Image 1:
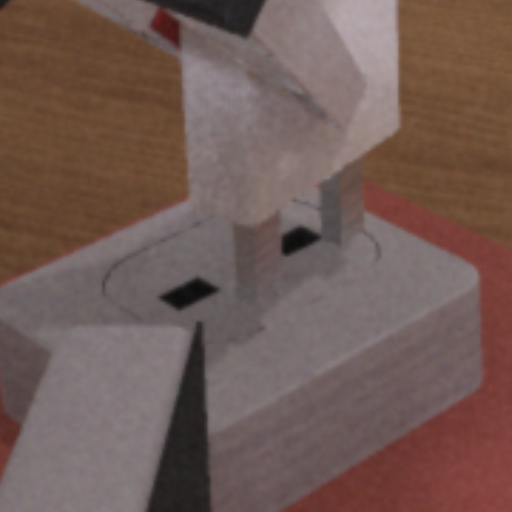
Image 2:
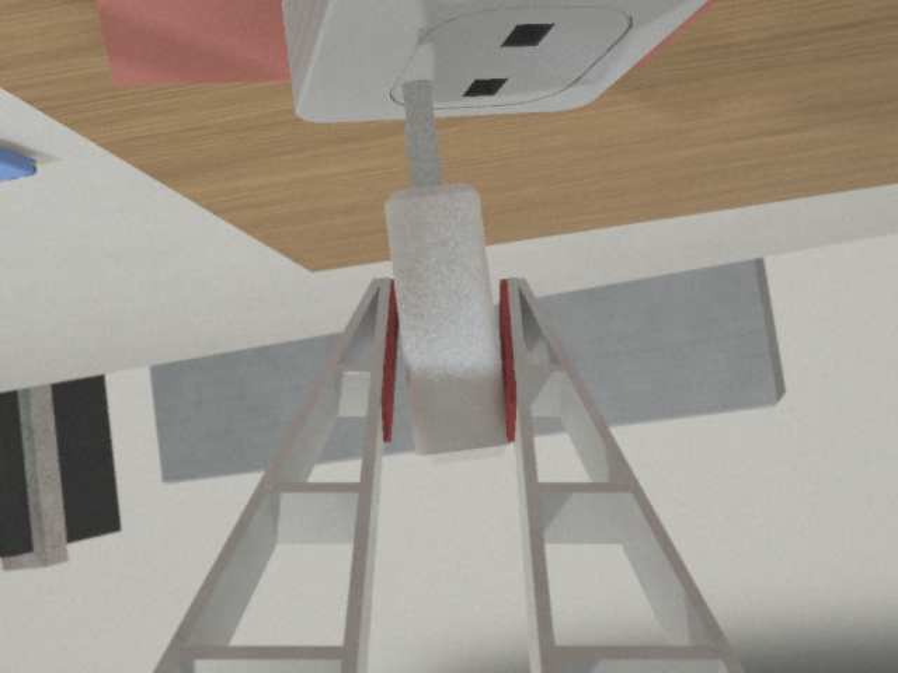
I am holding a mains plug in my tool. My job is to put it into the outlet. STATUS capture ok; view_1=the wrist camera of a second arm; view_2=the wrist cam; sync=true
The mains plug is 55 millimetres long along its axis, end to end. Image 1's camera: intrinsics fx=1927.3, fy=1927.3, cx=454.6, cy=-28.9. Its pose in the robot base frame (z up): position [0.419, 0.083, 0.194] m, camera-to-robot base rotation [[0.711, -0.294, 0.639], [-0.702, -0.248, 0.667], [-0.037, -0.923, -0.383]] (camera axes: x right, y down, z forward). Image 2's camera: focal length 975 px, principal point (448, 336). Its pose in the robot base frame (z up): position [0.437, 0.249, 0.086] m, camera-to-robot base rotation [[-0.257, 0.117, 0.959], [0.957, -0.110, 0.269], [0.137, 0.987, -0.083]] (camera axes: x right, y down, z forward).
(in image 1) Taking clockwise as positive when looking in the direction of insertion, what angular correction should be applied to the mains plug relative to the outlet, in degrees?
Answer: 13.7°
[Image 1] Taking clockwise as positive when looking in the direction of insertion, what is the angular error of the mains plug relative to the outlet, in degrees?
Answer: -13.7°
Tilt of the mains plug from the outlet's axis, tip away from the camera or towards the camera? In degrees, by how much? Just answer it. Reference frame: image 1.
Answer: 1.7° towards
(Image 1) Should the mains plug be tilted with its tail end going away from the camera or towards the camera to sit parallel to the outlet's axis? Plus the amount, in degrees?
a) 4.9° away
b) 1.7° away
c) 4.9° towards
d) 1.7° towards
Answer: d
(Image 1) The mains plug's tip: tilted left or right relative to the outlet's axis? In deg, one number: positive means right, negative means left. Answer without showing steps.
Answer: -1.9
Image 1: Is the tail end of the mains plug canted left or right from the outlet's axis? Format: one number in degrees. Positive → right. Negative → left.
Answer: +1.9
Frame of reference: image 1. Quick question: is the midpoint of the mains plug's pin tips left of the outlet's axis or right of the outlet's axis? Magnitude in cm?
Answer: 0.96 cm right
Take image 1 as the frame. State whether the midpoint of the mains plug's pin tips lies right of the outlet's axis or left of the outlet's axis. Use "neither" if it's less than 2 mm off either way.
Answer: Right
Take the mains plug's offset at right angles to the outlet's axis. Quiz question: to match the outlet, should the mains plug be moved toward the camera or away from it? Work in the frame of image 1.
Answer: Away from it
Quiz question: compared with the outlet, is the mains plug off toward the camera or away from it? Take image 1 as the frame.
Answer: Toward it
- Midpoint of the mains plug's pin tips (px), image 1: (302, 265)
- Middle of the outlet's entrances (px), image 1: (242, 266)
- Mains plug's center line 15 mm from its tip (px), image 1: (299, 179)
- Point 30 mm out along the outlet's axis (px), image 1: (227, 102)
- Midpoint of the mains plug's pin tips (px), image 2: (415, 107)
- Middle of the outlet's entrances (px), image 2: (504, 63)
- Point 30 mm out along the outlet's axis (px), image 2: (531, 243)
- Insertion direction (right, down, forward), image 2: [-0.14, -0.99, 0.08]
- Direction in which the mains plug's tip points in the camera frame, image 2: [-0.13, -0.99, 0.04]
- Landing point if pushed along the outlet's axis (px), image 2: (410, 66)
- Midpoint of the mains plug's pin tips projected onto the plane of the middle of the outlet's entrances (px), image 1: (305, 301)
